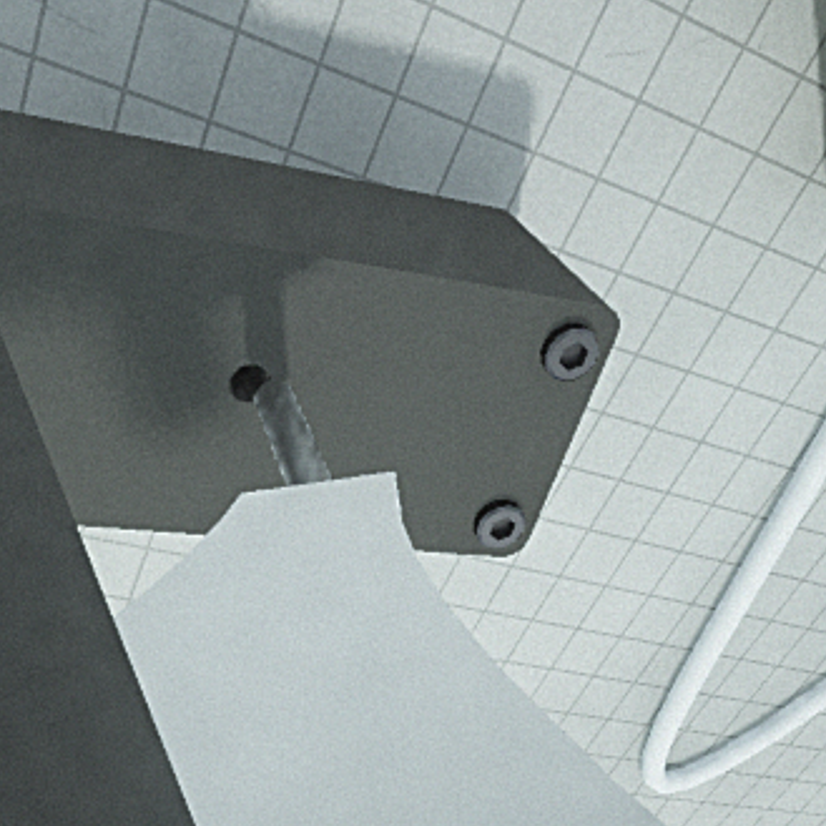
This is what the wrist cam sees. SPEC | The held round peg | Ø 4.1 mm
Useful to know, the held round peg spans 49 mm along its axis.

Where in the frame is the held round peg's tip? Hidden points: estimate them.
(273, 395)
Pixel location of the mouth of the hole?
(250, 384)
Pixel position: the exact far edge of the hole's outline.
(256, 401)
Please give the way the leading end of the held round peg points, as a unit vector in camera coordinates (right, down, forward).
[-0.22, -0.58, 0.79]
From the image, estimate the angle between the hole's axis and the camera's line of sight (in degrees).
28.7°
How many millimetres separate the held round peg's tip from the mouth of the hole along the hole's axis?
2.1 mm
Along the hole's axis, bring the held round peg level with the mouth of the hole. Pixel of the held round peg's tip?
(270, 386)
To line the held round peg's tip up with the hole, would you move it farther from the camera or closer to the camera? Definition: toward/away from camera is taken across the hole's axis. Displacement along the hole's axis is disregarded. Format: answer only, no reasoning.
Closer
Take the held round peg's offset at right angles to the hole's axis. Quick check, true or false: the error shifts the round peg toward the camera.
False
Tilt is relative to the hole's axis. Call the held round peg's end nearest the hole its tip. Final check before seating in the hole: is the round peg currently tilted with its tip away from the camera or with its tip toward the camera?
It is tilted with its tip 2.6° away from the camera.
